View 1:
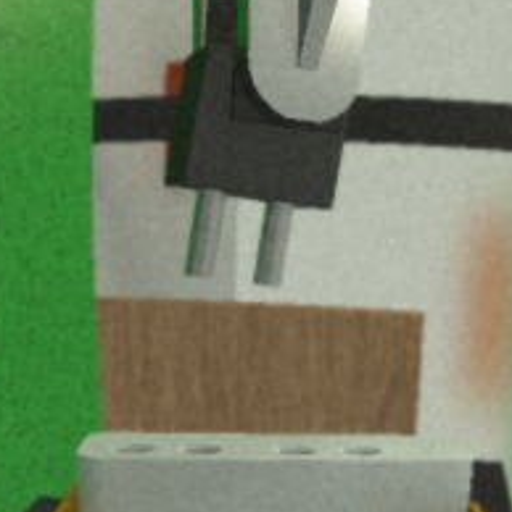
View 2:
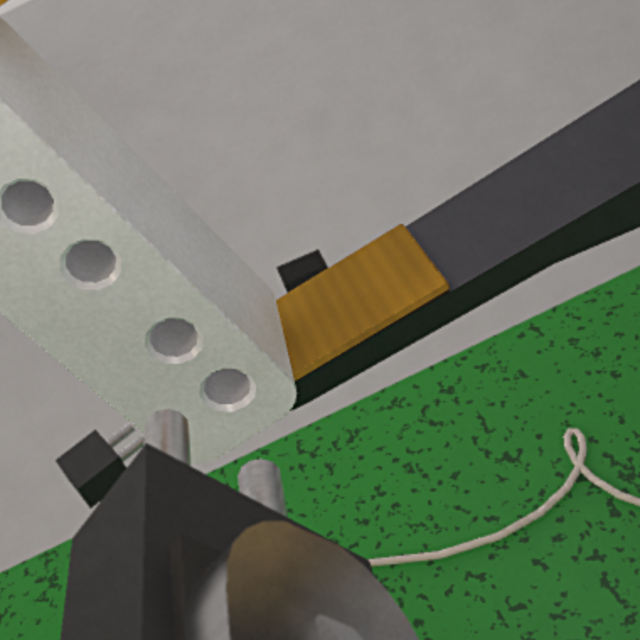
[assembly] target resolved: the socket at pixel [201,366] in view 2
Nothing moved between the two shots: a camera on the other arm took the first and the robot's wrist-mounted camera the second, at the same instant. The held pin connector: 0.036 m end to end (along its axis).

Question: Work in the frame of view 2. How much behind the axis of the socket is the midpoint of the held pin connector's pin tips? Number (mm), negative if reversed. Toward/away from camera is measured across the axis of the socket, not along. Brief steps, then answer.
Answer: View 2: tip at (213, 452), socket at (201, 366)
View 1: tip at (232, 281), socket at (165, 448)
Let g be the gap along the axis, d the offset away from view 2's camera, and s the offset to the right in view 2
s ≈ 0.4 mm
In view 2 it looks 9.2 mm out along the axis: 0.65 g + 0.76 d = 9.2
In view 1 it looks 27.4 mm out along the axis: 0.98 g + 0.12 d - 0.17 s = 27.4
Solving: g = 29.7 mm, d = -13.3 mm
Answer: -13.3
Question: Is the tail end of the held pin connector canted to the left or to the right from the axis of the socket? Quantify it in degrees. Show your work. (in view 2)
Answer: Tip at (213, 452)
10 mm back along its center line: (219, 517)
If it were straight, that would be at (222, 526)
The difference has a component of 2.1 px to the left
At about 10.14 px/mm, that's 2.1 / 10.14 = 0.2 mm
Its tail end leans asin(0.2 / 10) = 1° that way, so its tip points to the right
Answer: Left, 1°
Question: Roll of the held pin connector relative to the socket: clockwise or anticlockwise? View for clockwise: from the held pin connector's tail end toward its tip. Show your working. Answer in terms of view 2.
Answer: Across its tip, its midline runs from (149, 417) to (276, 485)
Matched to the socket, that would run from (164, 403) to (261, 498)
So it's rolled about 17° anticlockwise
Answer: Anticlockwise
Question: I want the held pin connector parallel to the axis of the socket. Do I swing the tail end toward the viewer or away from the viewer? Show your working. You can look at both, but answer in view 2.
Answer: Tip at (213, 452)
10 mm back along its center line: (219, 517)
If it were straight, that would be at (222, 526)
The difference has a component of 8.7 px toward the viewer
At about 7.07 px/mm, that's 8.7 / 7.07 = 1.2 mm
Its tail end leans asin(1.2 / 10) = 7° that way, so its tip points away from the viewer
Answer: Away
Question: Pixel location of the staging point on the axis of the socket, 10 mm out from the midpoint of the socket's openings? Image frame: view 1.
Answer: (166, 392)
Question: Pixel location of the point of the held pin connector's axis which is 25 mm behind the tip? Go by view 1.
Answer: (257, 131)
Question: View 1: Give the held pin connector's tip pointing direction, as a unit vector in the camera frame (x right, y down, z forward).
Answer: [-0.16, 0.97, 0.19]
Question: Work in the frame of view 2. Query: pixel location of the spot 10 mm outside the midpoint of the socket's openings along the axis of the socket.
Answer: (206, 415)
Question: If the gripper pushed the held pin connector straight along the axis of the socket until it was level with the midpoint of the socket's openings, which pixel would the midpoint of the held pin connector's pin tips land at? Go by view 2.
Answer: (196, 290)
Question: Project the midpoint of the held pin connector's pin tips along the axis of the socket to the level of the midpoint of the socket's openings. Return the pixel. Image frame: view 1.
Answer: (227, 459)
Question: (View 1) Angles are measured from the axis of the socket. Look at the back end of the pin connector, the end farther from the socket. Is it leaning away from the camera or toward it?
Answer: Toward it
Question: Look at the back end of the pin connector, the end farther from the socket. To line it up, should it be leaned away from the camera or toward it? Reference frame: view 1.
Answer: Away
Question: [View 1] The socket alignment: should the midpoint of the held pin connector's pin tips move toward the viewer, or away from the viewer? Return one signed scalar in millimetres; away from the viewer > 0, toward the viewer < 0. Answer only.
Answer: 7.5
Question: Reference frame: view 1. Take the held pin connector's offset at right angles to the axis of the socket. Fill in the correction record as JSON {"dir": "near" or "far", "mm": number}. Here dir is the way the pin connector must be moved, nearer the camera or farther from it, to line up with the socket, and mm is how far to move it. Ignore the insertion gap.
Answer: {"dir": "far", "mm": 7.5}
